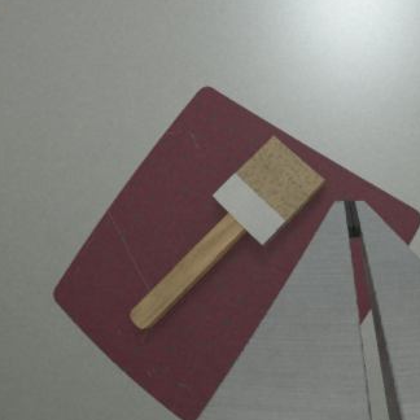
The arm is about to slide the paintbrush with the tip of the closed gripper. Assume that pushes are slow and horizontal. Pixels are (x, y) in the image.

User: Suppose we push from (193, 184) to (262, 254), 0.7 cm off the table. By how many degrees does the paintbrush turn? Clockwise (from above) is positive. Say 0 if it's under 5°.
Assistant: -29
